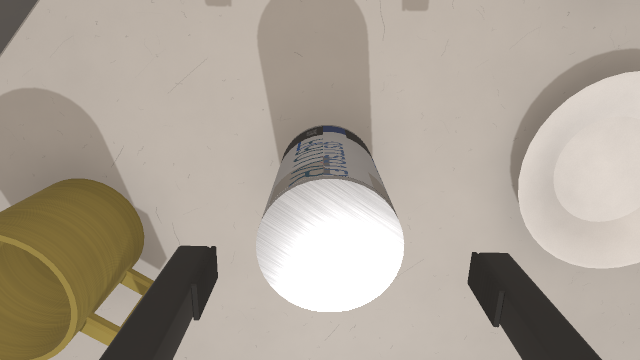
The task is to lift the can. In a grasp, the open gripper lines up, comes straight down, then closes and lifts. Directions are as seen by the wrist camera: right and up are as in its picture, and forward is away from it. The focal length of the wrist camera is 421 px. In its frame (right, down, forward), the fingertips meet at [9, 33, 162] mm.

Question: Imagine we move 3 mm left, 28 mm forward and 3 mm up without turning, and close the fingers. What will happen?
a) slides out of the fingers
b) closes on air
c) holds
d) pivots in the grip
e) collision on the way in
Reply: c

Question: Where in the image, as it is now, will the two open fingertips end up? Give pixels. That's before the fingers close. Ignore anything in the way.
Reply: [225, 243] and [439, 247]

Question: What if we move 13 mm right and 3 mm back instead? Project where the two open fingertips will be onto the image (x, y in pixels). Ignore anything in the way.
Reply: [250, 263] and [506, 269]

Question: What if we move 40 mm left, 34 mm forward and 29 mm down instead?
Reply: [148, 308] and [356, 313]

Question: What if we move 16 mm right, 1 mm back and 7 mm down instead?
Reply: [258, 281] and [511, 287]

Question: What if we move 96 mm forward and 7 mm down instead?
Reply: [255, 243] and [413, 246]

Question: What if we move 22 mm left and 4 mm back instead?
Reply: [157, 263] and [415, 269]

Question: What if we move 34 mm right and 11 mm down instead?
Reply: [306, 291] and [558, 297]

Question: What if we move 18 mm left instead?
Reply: [171, 261] and [423, 267]
